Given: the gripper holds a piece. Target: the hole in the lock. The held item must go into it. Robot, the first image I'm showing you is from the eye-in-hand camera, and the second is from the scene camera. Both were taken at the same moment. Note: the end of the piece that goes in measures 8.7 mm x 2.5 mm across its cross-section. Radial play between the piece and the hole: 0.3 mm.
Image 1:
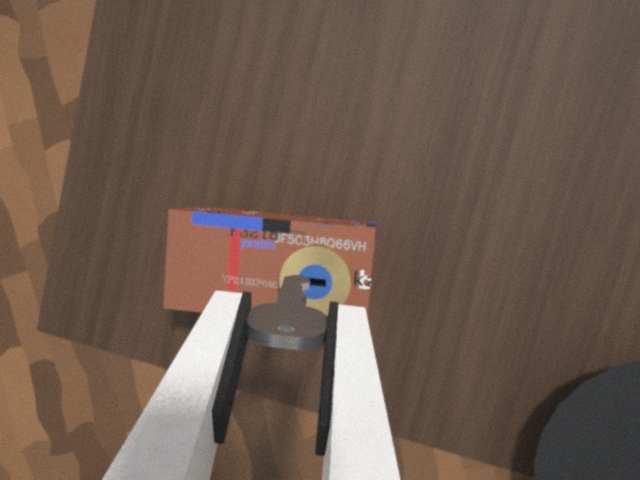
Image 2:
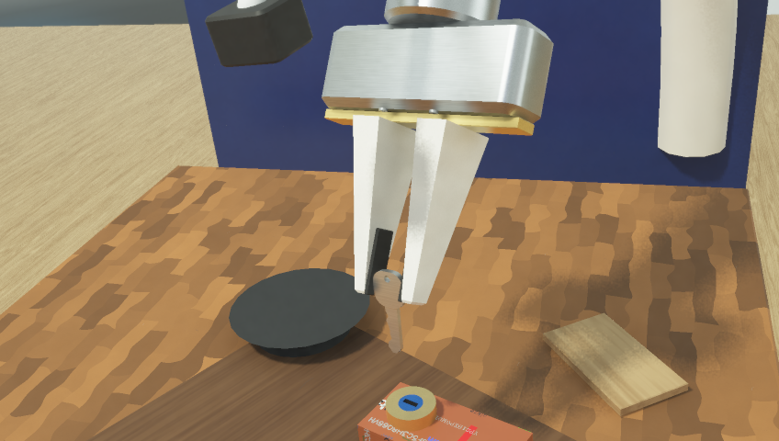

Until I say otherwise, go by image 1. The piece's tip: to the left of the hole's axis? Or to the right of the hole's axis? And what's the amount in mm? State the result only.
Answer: 0.4 mm right
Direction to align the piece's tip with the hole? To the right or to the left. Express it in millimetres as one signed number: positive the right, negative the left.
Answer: -0.4
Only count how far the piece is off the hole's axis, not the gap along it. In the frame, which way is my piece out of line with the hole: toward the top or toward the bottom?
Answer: top
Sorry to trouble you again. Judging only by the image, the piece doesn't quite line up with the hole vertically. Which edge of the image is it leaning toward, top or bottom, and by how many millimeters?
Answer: Top, 8.5 mm
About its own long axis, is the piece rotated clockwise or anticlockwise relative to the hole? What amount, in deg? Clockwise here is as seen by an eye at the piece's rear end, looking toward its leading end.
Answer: 2.1° clockwise
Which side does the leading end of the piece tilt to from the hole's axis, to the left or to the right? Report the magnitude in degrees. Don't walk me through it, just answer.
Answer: 5.6° left
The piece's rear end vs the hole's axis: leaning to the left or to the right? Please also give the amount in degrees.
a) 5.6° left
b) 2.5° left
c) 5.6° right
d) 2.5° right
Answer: c
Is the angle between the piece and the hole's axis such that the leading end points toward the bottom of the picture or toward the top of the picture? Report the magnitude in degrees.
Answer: 9.3° up
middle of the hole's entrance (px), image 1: (314, 282)
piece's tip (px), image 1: (297, 278)
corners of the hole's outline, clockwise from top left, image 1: (303, 277), (326, 279), (325, 286), (303, 284)
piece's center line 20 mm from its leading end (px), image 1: (292, 300)
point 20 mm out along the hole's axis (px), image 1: (307, 291)
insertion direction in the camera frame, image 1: [0.14, -0.09, 0.99]
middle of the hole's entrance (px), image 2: (410, 402)
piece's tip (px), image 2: (396, 352)
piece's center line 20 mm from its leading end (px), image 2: (393, 318)
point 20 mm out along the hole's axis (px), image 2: (407, 375)
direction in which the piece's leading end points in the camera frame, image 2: [0.09, 0.95, 0.29]
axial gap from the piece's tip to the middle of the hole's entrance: 42.7 mm
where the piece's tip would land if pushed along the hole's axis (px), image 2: (402, 411)
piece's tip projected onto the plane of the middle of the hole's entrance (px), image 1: (315, 261)
